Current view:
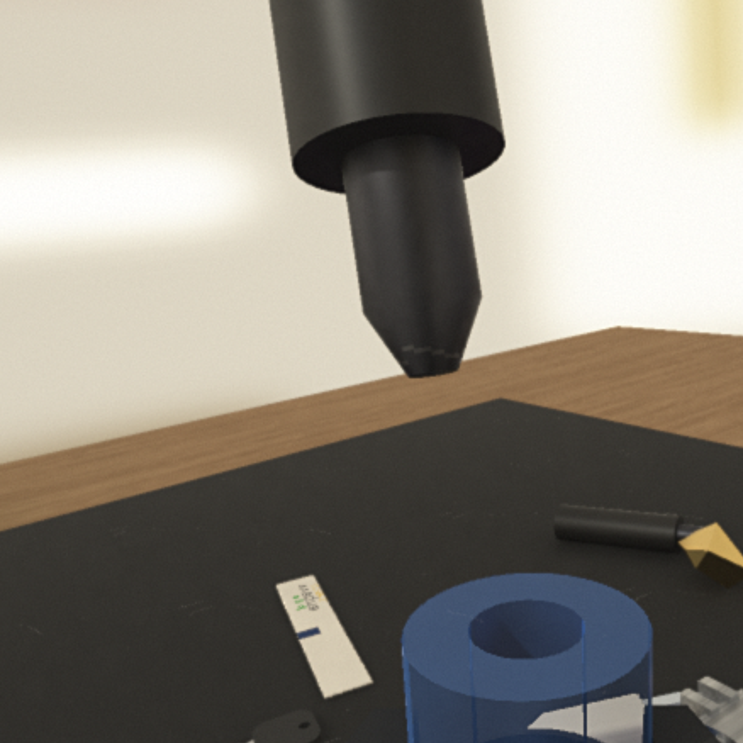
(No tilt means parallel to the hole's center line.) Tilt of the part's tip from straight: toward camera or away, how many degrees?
Toward, 17°
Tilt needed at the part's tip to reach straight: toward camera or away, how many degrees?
Away, 17°
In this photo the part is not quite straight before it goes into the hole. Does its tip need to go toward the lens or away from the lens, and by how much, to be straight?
Away from the lens, 17°
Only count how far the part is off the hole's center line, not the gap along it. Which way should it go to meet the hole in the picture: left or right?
Right
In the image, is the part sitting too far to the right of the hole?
No
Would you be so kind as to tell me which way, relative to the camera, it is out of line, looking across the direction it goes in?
Toward the camera
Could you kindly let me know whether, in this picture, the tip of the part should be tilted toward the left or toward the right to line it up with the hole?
The tip should be tilted toward the left.
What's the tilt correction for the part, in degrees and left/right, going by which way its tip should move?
6° left
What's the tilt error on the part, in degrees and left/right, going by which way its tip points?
6° right
